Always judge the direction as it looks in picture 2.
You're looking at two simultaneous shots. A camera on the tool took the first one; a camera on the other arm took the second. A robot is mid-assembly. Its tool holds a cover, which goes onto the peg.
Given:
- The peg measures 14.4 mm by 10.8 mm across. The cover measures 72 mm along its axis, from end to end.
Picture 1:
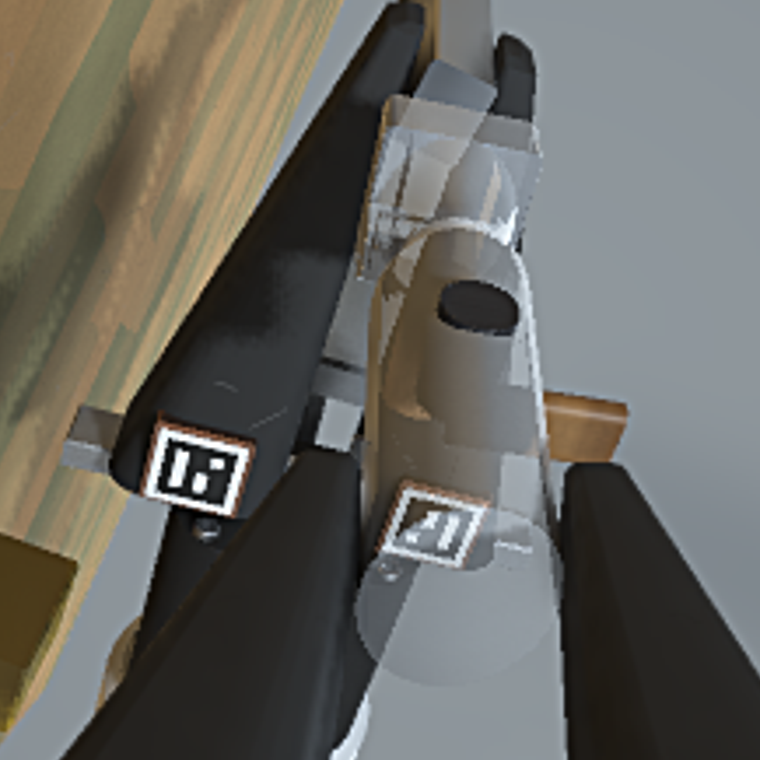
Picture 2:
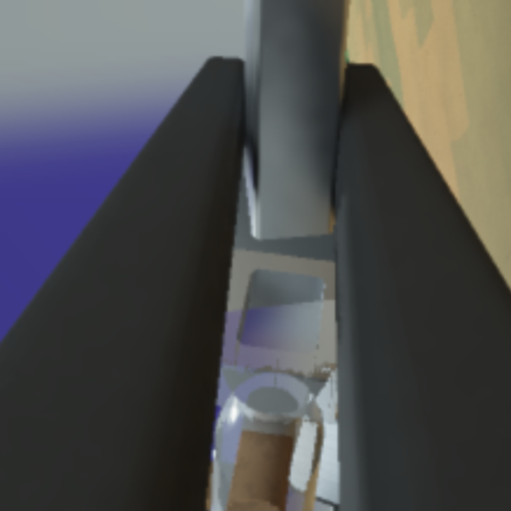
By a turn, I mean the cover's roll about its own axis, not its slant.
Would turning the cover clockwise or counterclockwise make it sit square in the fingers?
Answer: clockwise
